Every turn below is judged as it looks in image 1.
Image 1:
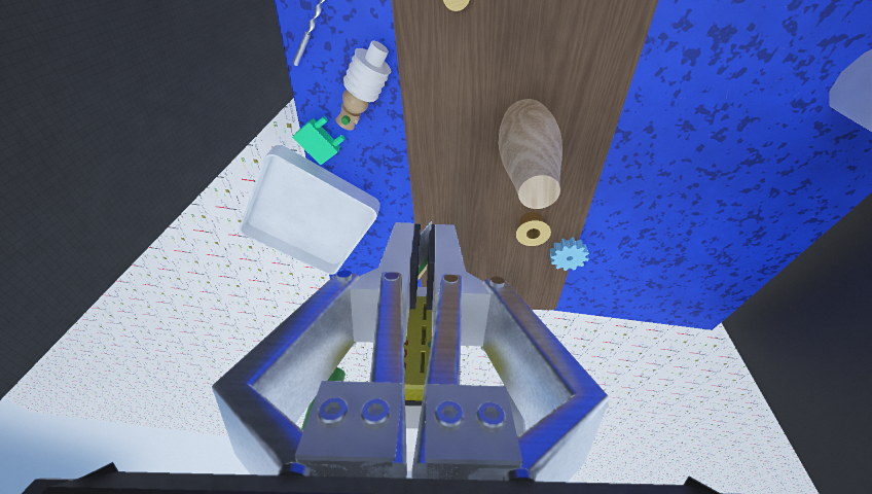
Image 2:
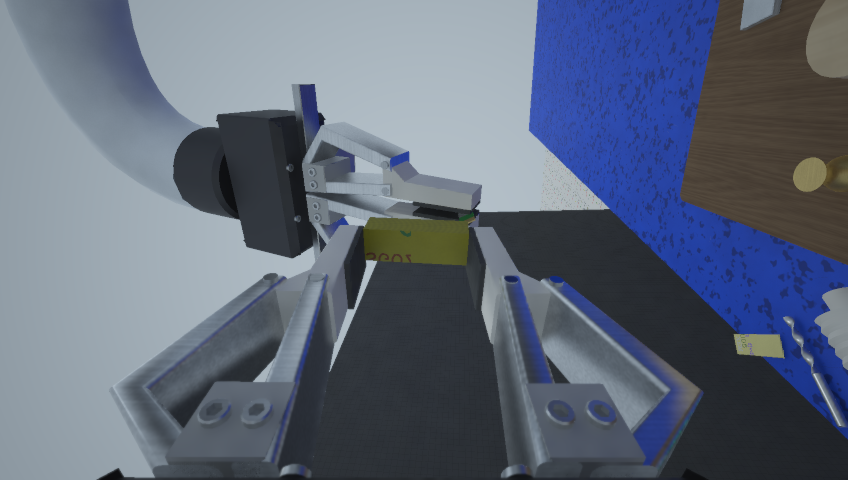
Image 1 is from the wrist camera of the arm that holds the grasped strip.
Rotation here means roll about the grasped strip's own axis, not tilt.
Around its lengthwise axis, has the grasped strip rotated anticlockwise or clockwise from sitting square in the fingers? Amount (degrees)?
28 degrees clockwise
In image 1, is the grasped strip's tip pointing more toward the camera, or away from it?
Away
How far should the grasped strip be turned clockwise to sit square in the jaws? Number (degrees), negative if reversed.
-28
